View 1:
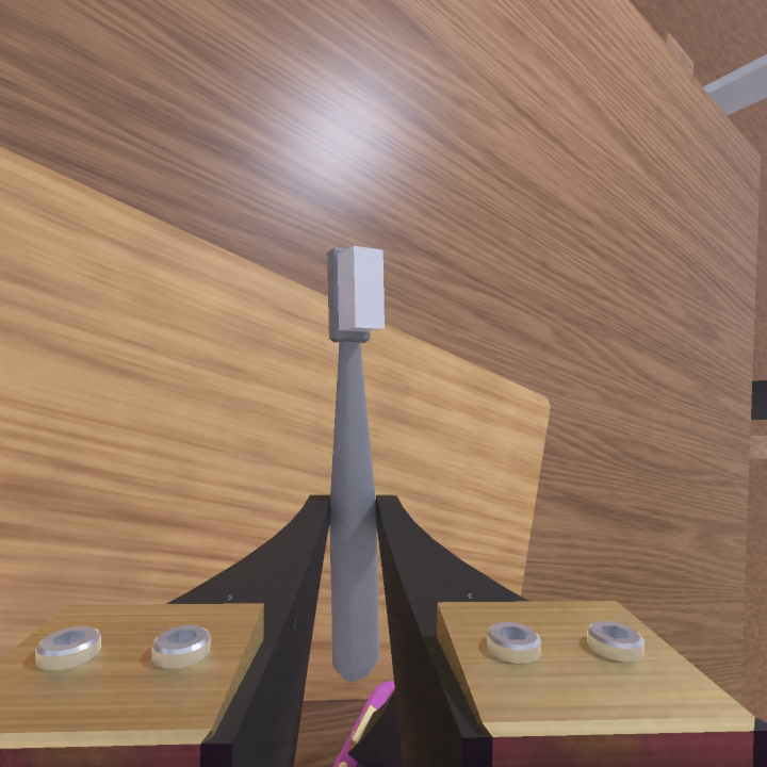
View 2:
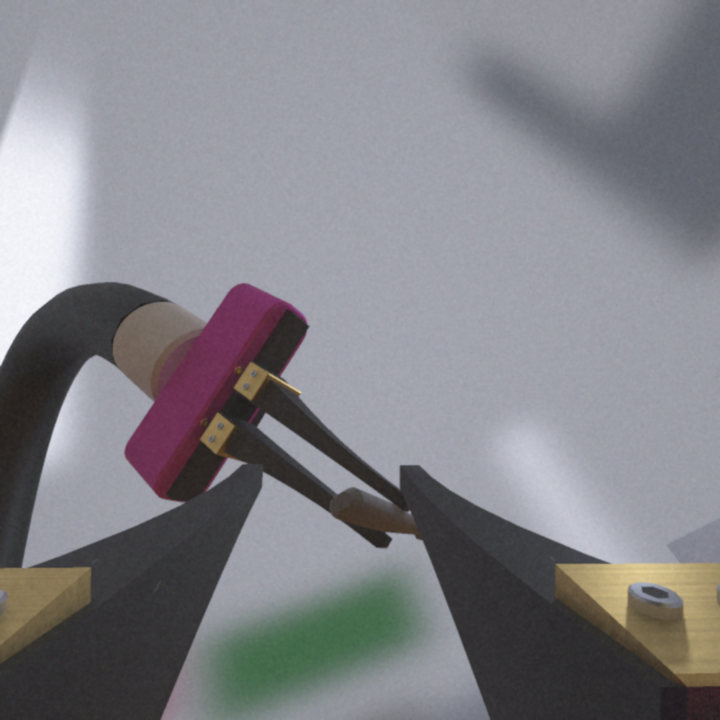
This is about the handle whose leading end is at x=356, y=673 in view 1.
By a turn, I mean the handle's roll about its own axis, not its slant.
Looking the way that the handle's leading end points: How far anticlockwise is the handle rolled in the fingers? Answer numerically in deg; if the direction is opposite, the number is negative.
30

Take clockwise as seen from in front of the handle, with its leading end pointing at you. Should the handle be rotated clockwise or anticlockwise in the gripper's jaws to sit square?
anticlockwise

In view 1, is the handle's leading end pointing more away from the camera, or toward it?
away
